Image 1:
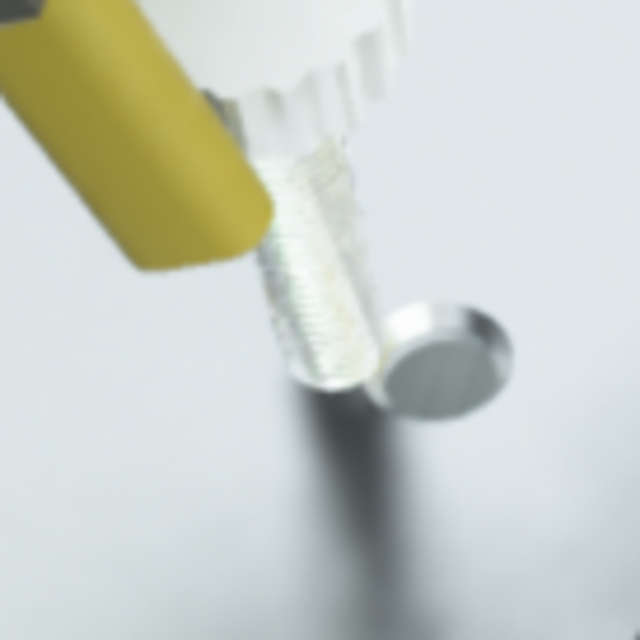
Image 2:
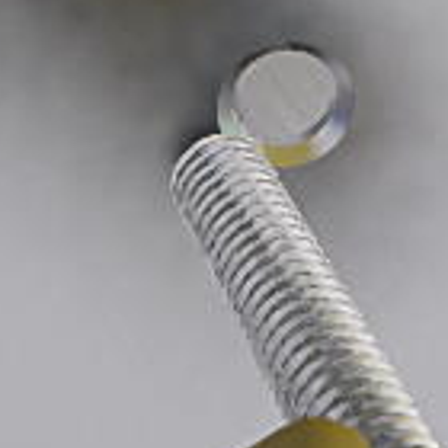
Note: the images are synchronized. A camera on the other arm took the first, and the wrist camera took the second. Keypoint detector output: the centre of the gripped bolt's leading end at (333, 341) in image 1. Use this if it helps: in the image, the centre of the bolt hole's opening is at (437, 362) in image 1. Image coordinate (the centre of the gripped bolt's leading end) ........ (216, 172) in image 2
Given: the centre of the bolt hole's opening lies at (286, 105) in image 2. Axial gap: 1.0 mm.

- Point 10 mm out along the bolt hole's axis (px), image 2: (302, 162)
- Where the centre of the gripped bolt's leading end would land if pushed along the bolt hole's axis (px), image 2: (215, 166)
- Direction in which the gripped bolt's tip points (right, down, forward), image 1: [-0.02, 0.32, 0.95]
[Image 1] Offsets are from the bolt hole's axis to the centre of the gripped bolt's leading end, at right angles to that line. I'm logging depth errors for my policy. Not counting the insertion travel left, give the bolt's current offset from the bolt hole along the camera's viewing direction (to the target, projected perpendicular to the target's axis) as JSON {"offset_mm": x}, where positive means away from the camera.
{"offset_mm": 2.8}
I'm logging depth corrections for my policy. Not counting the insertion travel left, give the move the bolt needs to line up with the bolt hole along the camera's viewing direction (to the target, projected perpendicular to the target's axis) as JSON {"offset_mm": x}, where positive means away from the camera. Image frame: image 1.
{"offset_mm": -2.8}
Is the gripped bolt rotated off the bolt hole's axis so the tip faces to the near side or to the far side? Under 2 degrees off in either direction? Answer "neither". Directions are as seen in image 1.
Far side
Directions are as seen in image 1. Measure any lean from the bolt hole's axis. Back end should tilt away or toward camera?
away
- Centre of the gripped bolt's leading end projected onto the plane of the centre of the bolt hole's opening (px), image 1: (335, 350)
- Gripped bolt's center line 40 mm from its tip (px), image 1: (264, 66)
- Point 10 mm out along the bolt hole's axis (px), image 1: (421, 273)
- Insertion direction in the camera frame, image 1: [0.03, 0.54, 0.84]
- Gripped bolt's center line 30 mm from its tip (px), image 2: (353, 419)
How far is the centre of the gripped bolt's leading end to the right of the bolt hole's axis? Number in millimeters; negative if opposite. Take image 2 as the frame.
-6.6
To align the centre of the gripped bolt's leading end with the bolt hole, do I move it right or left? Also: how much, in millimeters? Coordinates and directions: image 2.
Right, 6.6 mm
